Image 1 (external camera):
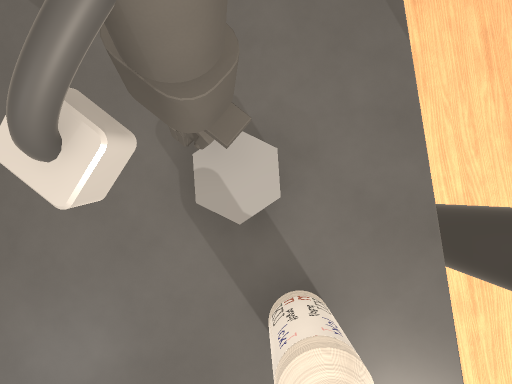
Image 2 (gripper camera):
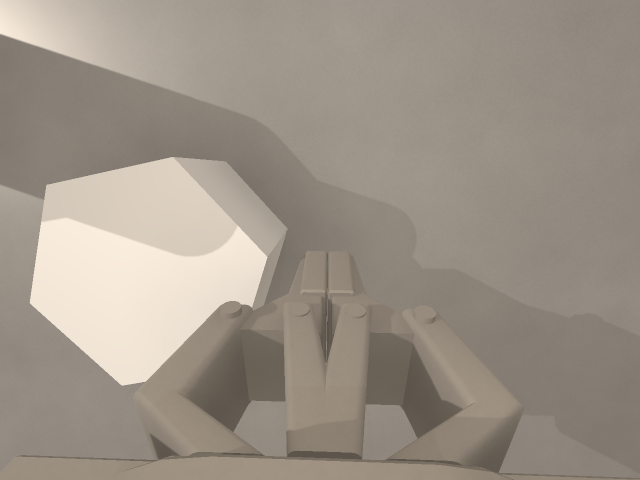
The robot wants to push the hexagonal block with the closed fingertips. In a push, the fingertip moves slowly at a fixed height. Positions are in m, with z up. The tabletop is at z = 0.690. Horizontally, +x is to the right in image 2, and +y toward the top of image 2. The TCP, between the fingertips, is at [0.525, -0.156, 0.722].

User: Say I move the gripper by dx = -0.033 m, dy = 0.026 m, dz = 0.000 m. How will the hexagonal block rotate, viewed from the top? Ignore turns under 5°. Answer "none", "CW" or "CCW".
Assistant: CCW

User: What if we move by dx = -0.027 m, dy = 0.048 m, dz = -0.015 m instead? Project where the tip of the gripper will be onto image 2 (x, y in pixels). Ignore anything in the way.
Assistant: [249, 137]
